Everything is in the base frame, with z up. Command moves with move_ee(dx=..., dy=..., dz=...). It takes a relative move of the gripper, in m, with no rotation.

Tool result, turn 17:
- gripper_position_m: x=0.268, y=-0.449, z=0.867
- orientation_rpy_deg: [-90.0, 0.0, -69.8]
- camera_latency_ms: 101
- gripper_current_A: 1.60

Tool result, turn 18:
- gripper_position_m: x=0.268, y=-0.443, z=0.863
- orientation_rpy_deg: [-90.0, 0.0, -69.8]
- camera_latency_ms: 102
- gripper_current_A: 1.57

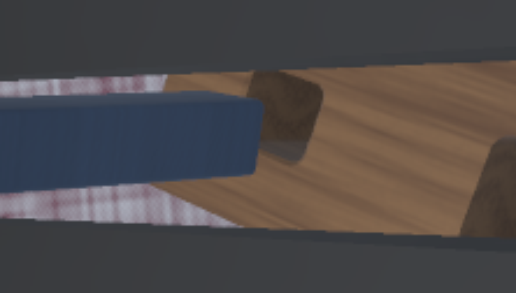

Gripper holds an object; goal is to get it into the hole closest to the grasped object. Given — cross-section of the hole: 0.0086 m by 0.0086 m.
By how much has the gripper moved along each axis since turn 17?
x=0.000, y=0.006, z=-0.004
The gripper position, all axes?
x=0.268, y=-0.443, z=0.863
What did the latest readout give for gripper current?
1.57 A
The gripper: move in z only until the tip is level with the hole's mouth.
move_ee(dx=0.000, dy=0.000, dz=-0.015)
